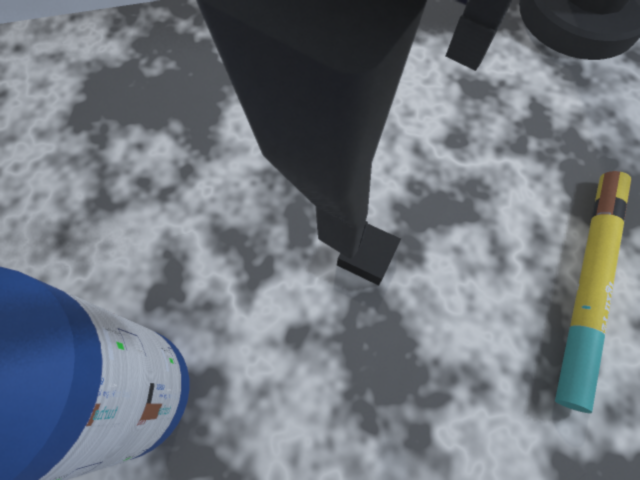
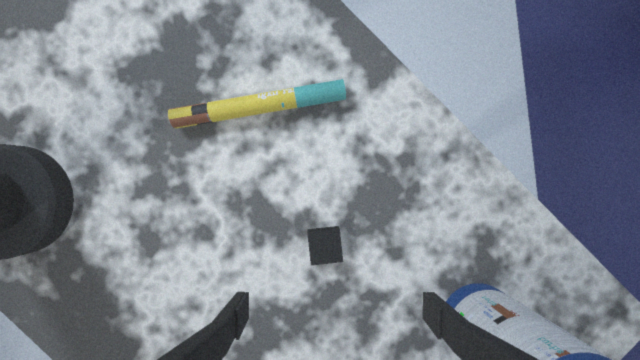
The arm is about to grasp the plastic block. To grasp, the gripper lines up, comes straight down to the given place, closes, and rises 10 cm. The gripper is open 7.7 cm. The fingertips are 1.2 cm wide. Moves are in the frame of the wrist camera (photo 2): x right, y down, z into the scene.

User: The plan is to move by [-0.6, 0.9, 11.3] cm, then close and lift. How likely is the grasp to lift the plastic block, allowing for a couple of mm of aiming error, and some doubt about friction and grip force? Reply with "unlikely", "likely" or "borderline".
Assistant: likely

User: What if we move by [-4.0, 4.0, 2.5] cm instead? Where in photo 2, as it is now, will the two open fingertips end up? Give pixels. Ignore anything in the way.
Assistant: [185, 359] and [331, 359]

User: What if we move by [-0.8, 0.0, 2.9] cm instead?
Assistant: [246, 282] and [388, 283]
